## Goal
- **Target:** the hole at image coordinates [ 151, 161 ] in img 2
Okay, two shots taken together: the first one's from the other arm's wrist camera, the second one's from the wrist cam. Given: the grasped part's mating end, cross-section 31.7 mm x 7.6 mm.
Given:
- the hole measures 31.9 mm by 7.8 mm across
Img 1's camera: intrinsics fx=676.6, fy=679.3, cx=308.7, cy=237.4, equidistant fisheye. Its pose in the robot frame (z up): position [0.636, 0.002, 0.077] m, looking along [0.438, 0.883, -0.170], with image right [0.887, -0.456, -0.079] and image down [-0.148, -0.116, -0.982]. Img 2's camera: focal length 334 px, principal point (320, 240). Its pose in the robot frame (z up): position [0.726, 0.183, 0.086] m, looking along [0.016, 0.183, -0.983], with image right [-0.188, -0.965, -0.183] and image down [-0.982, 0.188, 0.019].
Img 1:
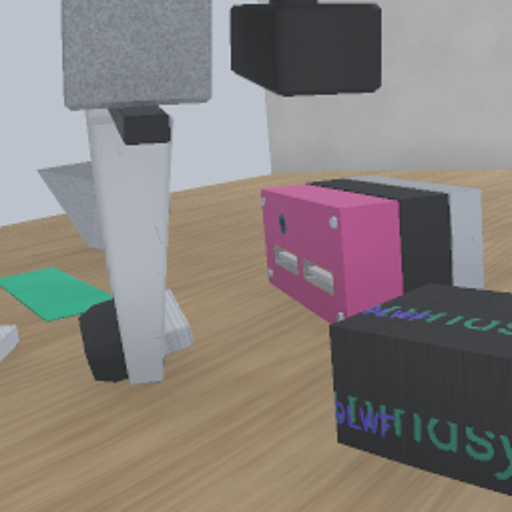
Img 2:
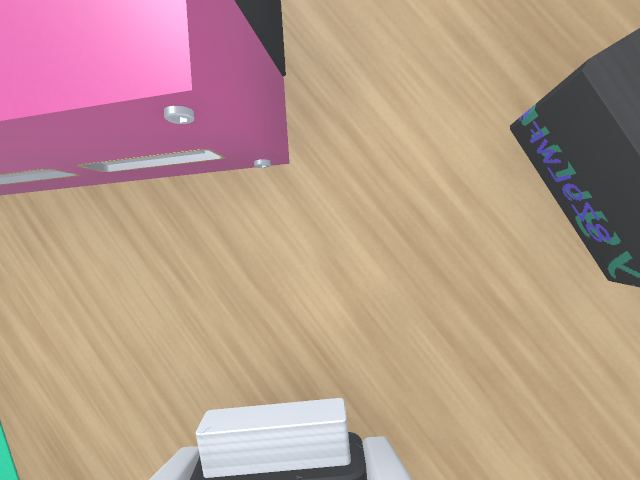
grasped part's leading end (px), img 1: (181, 315)

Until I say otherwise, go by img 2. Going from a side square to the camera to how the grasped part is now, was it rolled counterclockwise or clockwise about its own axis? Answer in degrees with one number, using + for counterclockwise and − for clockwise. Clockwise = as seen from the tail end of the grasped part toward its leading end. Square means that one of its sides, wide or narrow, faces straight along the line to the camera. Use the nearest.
13
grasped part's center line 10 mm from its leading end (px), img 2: (278, 454)
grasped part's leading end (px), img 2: (272, 414)

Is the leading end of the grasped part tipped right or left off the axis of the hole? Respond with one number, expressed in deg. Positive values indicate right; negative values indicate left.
-5

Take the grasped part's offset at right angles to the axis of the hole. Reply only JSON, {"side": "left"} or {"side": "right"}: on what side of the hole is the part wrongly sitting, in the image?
{"side": "right"}
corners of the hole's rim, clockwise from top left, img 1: (302, 259), (332, 273), (333, 294), (304, 278)
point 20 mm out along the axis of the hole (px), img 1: (268, 284)
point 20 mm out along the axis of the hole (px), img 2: (157, 248)
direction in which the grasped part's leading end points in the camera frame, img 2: [-0.10, -0.98, -0.17]
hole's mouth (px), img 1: (317, 276)
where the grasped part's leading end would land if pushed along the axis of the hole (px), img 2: (254, 149)

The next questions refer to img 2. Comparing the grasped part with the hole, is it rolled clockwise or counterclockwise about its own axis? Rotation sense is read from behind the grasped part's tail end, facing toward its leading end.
clockwise

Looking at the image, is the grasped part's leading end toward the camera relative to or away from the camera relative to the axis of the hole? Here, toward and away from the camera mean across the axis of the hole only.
toward

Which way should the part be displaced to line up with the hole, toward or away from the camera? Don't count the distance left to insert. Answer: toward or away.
away
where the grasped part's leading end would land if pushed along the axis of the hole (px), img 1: (342, 288)
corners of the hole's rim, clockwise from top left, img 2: (77, 165), (206, 149), (224, 157), (105, 171)
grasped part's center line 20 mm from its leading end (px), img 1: (124, 334)

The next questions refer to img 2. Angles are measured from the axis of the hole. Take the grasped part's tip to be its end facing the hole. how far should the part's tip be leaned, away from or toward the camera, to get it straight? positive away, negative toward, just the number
+9°

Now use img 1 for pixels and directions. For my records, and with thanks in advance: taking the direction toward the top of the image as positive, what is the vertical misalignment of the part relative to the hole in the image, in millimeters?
-6.1 mm
